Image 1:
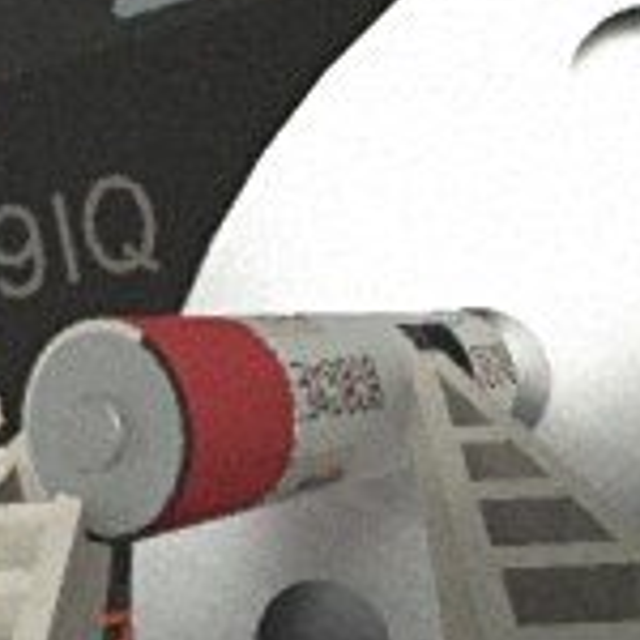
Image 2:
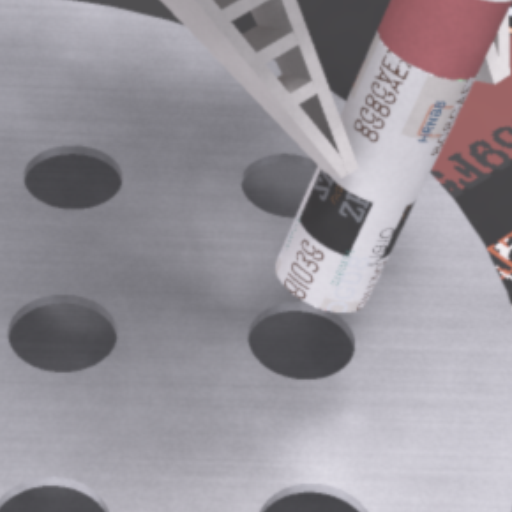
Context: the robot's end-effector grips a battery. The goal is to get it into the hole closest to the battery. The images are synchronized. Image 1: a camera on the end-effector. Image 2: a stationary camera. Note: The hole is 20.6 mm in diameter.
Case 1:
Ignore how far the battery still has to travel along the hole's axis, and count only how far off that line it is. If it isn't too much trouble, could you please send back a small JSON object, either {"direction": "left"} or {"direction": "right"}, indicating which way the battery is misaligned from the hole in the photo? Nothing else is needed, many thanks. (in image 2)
{"direction": "right"}
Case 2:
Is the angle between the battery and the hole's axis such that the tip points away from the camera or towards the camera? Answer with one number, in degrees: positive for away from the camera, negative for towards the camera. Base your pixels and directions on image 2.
-11.5
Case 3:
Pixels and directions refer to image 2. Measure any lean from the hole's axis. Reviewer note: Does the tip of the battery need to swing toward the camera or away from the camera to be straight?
The tip needs to swing 11.5° away from the camera.
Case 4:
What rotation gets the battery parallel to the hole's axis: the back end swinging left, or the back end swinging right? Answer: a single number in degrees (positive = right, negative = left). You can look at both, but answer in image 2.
-13.8
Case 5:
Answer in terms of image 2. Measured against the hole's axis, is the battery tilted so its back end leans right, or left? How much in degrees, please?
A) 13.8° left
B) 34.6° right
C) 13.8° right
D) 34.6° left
C
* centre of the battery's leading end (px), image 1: (448, 380)
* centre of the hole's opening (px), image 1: (475, 379)
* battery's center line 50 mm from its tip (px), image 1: (211, 416)
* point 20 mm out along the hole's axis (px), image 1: (458, 390)
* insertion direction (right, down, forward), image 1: [0.29, -0.04, 0.96]
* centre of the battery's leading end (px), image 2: (321, 282)
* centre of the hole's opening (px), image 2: (301, 340)
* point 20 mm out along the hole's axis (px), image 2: (312, 263)
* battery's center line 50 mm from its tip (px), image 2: (428, 49)
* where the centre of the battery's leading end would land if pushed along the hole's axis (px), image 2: (312, 340)
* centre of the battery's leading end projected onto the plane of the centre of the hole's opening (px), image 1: (462, 372)
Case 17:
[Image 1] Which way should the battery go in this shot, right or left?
It should go right.
